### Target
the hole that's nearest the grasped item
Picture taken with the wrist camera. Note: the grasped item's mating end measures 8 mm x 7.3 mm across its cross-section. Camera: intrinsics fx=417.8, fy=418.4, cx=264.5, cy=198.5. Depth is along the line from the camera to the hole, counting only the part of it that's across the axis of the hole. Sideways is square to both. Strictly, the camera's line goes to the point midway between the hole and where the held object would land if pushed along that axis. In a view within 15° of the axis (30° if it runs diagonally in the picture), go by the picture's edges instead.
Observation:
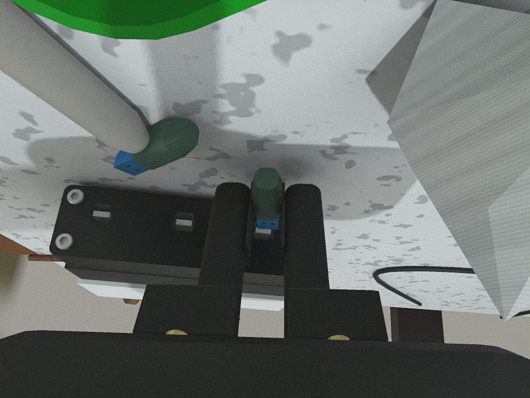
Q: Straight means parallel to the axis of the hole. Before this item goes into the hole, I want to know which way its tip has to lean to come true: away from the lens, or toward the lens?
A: Away from the lens
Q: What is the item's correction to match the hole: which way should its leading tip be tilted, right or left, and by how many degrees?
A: Left, 10 degrees
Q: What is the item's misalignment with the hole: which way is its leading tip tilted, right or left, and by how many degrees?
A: Right, 10 degrees
